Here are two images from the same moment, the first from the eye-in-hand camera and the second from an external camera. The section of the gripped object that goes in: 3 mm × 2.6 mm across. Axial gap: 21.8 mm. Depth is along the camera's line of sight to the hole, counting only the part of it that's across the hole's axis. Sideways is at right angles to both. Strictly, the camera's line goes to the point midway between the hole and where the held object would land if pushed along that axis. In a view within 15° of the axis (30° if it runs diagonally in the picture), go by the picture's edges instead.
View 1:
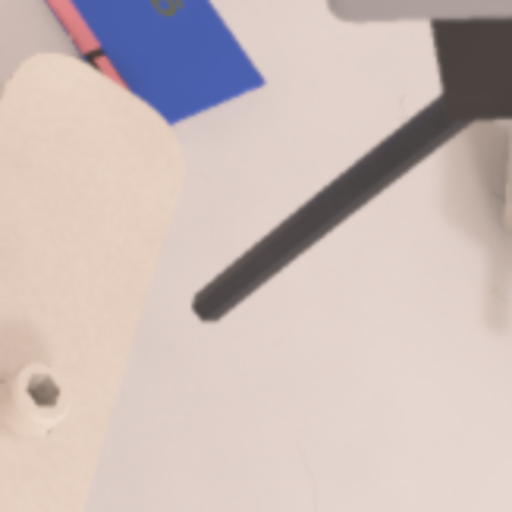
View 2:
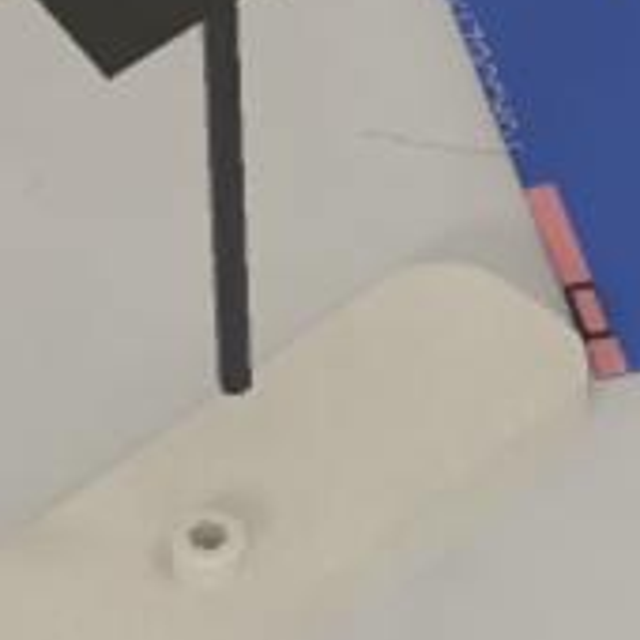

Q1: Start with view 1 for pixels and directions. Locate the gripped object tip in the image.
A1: (204, 309)
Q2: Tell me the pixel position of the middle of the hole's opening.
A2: (43, 390)
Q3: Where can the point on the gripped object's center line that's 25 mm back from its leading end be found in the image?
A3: (392, 158)
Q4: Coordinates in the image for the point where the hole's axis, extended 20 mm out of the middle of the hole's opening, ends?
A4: (150, 292)
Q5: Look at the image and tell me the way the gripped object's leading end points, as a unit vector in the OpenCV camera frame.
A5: [-0.73, 0.41, 0.56]
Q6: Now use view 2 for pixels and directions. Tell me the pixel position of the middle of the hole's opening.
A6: (208, 535)
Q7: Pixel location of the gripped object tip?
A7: (234, 385)
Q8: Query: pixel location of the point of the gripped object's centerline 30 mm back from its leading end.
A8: (223, 119)
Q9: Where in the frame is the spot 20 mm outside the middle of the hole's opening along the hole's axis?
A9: (199, 375)
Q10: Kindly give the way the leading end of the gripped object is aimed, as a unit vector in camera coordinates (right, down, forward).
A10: [-0.03, 0.70, 0.71]
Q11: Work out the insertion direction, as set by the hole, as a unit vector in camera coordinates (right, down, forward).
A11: [-0.02, 0.70, 0.71]
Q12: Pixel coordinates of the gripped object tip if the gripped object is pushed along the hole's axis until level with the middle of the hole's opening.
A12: (242, 561)
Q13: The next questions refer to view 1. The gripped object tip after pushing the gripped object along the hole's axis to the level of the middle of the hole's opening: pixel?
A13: (82, 412)
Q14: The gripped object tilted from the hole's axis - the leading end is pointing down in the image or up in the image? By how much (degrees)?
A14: 0°
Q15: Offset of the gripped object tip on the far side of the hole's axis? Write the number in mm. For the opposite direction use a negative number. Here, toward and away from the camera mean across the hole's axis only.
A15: +1.8
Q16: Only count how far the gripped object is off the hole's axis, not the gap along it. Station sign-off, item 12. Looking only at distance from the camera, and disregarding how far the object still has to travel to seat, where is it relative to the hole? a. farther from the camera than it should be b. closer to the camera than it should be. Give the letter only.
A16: a
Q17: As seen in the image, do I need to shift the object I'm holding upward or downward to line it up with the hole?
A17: upward
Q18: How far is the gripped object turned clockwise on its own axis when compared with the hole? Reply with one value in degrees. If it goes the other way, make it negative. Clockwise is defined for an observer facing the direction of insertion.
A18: -3
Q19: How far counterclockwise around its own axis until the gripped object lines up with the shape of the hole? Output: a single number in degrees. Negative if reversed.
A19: -3
